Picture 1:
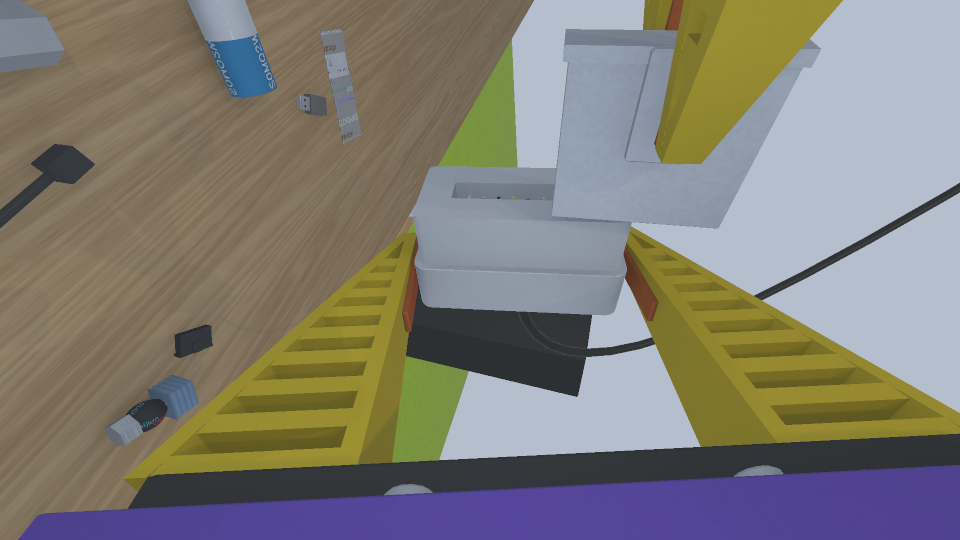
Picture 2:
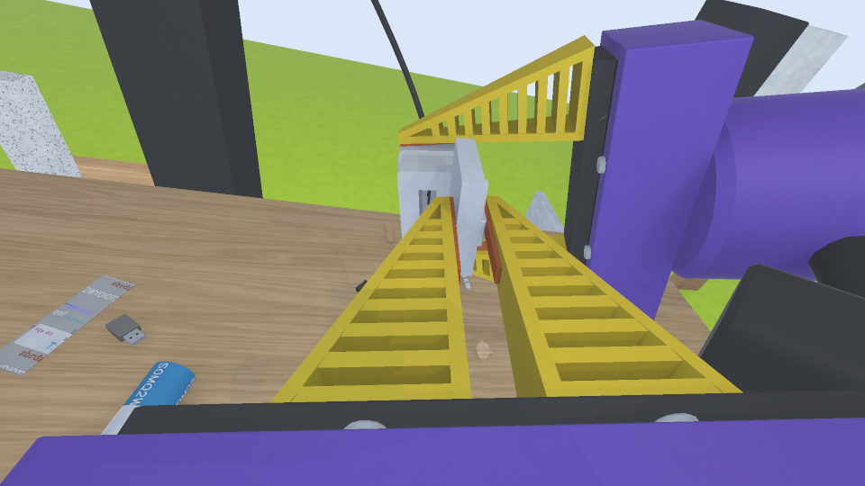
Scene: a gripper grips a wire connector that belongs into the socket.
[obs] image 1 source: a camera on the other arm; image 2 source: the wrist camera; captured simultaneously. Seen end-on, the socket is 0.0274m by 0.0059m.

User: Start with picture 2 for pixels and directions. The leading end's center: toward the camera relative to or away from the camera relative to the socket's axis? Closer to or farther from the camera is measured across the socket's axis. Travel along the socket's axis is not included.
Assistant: Toward
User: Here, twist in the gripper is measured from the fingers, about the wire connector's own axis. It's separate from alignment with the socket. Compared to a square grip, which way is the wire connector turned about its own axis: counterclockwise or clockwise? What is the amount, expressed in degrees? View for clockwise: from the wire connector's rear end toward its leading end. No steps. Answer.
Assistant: Clockwise, 4 degrees
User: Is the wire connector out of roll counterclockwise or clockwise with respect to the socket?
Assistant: Clockwise
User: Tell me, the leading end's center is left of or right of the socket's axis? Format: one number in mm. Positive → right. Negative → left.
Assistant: 9
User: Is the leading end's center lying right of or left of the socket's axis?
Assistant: Right
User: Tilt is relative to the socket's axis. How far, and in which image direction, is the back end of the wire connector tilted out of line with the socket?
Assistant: 4° to the right
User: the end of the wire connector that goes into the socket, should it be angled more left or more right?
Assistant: right
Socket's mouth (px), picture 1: (520, 191)
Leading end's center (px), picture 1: (631, 213)
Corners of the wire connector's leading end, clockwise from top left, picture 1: (553, 197), (710, 208), (717, 229), (551, 217)
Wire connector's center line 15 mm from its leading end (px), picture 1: (654, 132)
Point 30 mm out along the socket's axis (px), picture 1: (527, 18)
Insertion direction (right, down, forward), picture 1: [0.03, 0.74, 0.68]
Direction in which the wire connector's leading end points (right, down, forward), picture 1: [0.03, 0.69, 0.73]
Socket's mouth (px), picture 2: (428, 224)
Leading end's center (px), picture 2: (459, 180)
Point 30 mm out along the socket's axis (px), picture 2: (420, 286)
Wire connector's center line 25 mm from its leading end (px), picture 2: (466, 228)
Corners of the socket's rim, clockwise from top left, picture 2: (418, 190), (436, 190), (436, 254), (420, 254)
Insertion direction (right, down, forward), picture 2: [0.05, -0.61, 0.79]
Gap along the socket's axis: 3 mm
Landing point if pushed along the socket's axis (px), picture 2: (459, 176)
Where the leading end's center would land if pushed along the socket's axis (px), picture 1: (627, 224)
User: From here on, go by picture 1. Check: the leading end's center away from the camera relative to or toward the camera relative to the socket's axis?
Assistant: Toward
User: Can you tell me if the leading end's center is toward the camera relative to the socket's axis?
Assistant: Yes
